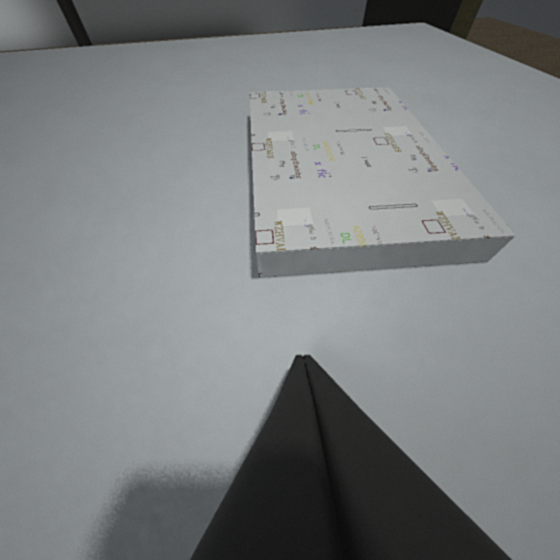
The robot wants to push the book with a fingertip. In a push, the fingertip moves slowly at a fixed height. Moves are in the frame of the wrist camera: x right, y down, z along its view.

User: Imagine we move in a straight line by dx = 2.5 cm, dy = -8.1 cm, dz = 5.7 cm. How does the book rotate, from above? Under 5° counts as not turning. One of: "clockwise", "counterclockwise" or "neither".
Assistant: neither

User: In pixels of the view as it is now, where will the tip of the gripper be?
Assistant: (333, 209)
